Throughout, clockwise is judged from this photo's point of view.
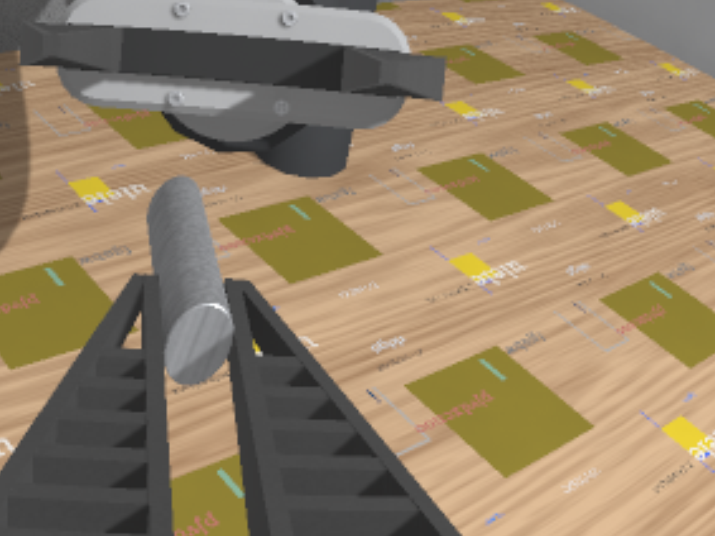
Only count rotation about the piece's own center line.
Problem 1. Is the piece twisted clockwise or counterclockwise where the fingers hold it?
clockwise
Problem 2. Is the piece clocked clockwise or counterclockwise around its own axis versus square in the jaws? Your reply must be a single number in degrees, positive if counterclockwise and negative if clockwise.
-14
